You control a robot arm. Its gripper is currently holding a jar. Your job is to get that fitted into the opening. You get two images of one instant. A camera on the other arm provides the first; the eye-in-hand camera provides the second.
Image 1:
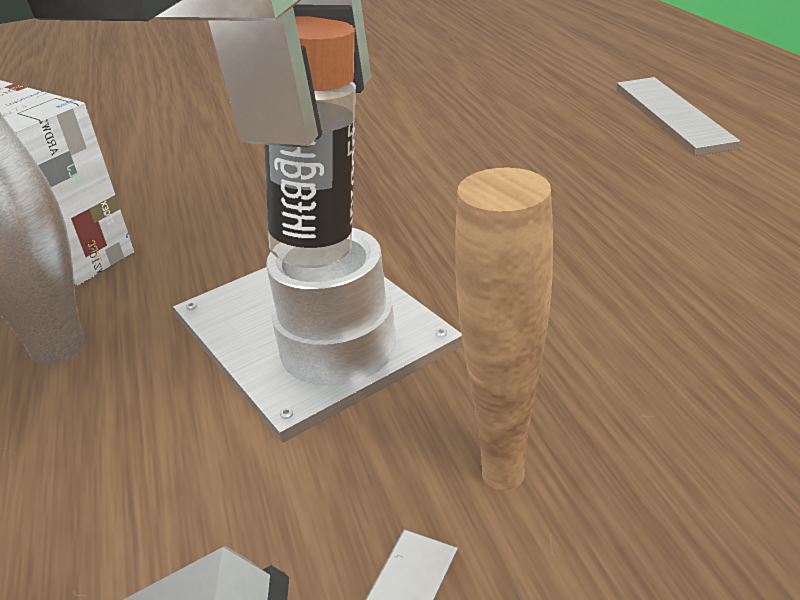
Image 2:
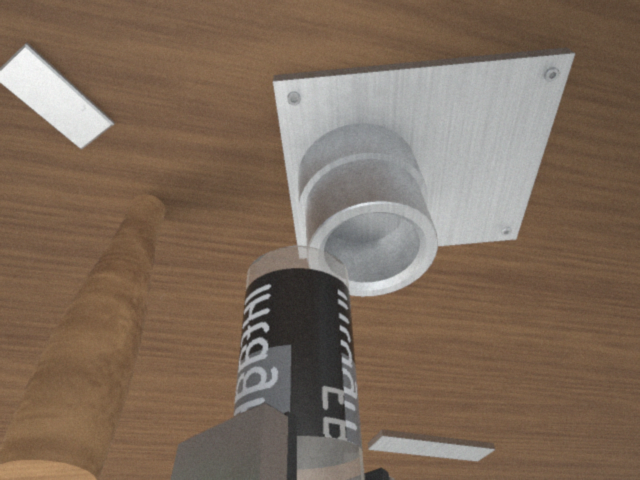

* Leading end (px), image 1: (310, 250)
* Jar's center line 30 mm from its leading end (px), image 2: (297, 399)
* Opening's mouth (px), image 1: (323, 254)
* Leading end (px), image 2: (297, 271)
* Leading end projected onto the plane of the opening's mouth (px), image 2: (296, 224)
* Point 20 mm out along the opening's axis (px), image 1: (314, 200)
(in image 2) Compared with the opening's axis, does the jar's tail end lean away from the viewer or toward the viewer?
Away
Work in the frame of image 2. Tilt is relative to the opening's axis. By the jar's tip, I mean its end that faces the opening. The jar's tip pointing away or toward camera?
toward
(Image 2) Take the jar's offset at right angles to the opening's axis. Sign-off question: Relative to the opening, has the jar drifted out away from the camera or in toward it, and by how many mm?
In toward the camera, 14 mm
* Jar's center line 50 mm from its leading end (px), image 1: (309, 75)
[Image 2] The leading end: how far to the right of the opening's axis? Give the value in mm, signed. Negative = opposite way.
-20
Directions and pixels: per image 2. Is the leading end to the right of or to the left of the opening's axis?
Left
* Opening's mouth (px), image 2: (372, 254)
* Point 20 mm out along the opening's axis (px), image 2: (384, 310)
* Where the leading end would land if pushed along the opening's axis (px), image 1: (318, 298)
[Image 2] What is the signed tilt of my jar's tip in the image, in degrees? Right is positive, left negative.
2°
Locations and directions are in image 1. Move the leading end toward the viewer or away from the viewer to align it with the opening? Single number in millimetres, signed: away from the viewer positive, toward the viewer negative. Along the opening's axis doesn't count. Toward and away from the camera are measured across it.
+24
